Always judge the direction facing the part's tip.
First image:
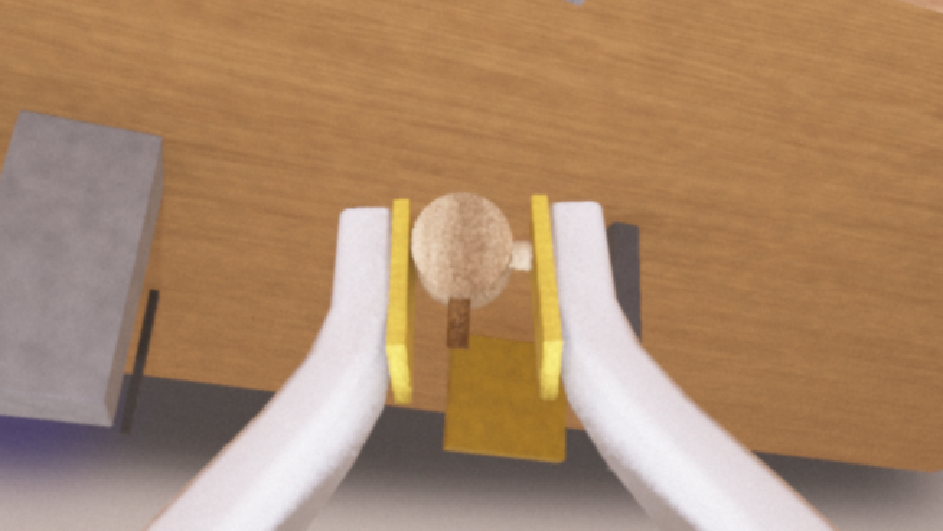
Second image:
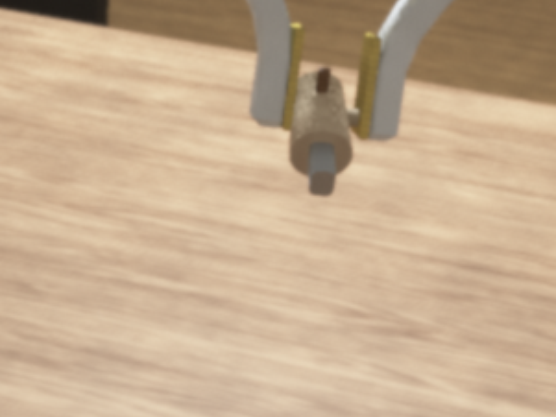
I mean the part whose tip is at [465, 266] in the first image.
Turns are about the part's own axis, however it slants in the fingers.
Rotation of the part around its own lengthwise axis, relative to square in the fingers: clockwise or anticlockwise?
Anticlockwise
